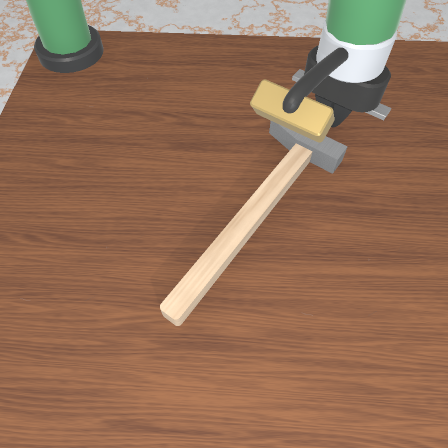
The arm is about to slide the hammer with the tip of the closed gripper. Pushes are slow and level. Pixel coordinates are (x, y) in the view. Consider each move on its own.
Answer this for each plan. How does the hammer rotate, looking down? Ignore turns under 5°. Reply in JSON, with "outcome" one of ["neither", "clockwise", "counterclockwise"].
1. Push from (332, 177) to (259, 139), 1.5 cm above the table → {"outcome": "clockwise"}
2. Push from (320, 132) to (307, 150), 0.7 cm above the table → {"outcome": "neither"}
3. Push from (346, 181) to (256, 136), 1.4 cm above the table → {"outcome": "clockwise"}
